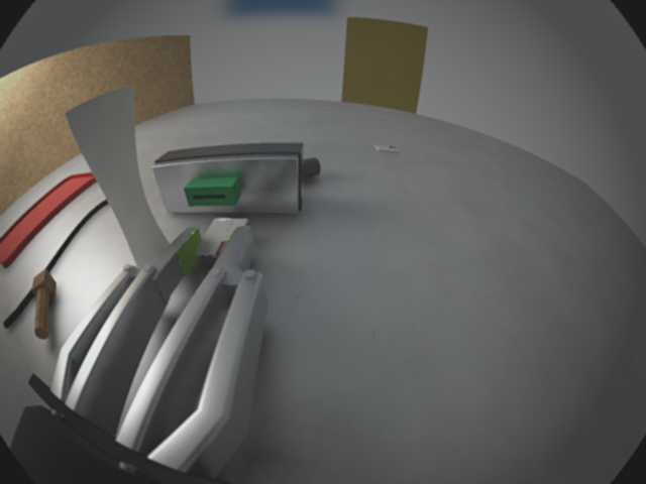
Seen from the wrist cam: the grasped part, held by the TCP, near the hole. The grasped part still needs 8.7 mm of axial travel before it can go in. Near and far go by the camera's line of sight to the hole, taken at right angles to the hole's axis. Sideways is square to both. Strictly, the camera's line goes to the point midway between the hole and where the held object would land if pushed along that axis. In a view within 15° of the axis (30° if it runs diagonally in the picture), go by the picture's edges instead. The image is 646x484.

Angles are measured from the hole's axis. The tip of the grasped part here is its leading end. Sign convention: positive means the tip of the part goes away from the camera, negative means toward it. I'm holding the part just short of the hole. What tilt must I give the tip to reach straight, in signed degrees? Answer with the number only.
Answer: 4.8
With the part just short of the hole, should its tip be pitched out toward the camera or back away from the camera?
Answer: Back away from the camera
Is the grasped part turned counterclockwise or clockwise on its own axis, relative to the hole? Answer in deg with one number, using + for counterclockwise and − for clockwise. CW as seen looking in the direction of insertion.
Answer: 2.6
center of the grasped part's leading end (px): [231, 219]
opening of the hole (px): [208, 196]
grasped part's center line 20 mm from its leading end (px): [219, 240]
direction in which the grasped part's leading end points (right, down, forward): [0.07, -0.69, 0.72]
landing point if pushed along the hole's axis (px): [234, 212]
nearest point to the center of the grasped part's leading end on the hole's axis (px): [203, 203]
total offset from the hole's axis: 21.1 mm
